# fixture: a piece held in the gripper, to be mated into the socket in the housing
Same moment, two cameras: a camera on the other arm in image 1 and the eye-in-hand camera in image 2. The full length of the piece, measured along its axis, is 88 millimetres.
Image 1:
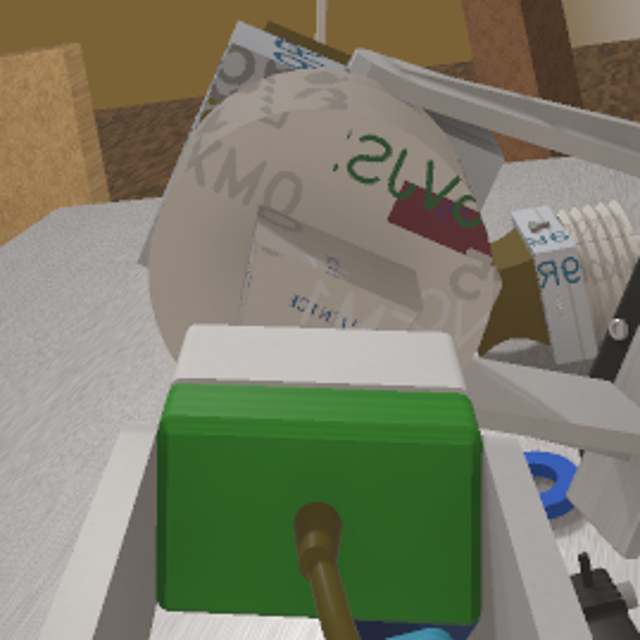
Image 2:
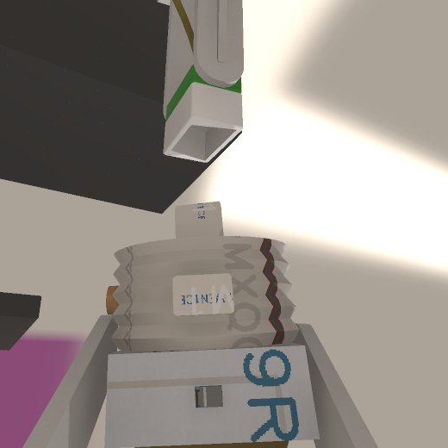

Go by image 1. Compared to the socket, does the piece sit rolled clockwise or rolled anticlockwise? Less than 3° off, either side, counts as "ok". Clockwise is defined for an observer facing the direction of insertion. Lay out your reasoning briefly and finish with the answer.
Across its leading end, its midline runs from (241, 285) to (399, 353)
Matched to the socket, that would run from (234, 317) to (406, 322)
So it's rolled about 23° anticlockwise
=> Anticlockwise
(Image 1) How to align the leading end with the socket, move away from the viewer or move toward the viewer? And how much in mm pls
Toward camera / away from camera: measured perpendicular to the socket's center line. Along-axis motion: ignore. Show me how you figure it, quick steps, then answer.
Image 1: leading end at (320, 319), socket at (319, 408)
Image 2: leading end at (197, 212), socket at (200, 142)
Let g be the gap along the axis, d the offset away from image 1's camera, and s the offset to the right in image 1
s ≈ 0.1 mm
In image 1 it looks 11.8 mm out along the axis: 0.44 g - 0.9 d = 11.8
In image 2 it looks 24.2 mm out along the axis: 0.89 g - 0.17 d - 0.42 s = 24.2
Solving: g = 27.3 mm, d = 0.2 mm
=> Toward, 0.2 mm
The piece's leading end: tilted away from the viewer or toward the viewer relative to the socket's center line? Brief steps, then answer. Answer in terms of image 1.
Leading end at (320, 319)
50 mm back along its center line: (318, 190)
If it were straight, that would be at (321, 213)
The difference has a component of 24.1 px toward the viewer
At about 5.11 px/mm, that's 24.1 / 5.11 = 4.7 mm
Its tail end leans asin(4.7 / 50) = 5° that way, so its leading end points away from the viewer
=> Away
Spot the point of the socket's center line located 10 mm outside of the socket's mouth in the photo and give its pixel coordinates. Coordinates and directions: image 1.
(319, 371)
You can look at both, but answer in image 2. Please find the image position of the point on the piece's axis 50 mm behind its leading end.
(207, 385)
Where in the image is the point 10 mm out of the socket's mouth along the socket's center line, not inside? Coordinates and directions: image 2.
(199, 166)
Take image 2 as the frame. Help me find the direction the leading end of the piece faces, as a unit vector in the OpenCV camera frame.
[-0.04, -0.89, 0.45]
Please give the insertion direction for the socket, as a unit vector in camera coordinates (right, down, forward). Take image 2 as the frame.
[0.04, -0.87, 0.49]
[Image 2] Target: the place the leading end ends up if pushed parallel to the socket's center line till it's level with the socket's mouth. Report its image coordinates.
(199, 142)
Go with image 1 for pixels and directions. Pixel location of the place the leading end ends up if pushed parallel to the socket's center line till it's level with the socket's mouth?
(319, 411)
